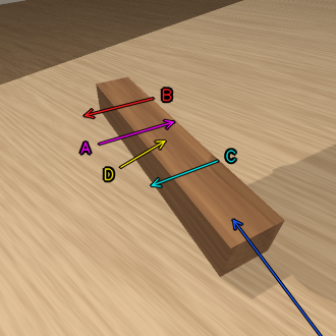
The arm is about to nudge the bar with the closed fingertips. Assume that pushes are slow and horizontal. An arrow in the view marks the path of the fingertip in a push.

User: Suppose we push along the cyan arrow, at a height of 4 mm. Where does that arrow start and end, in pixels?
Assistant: From (217, 160) to (152, 185)

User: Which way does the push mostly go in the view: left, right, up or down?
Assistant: left

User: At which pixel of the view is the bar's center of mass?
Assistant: (159, 145)

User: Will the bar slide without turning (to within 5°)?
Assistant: No
